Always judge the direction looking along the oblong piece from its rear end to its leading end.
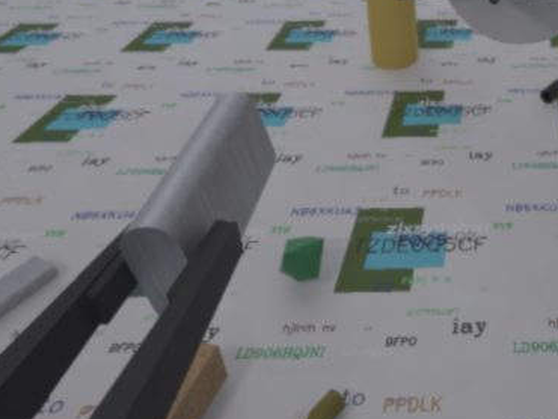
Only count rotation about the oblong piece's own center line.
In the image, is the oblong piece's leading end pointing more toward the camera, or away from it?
away

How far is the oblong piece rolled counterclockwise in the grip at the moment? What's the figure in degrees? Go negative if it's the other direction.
8
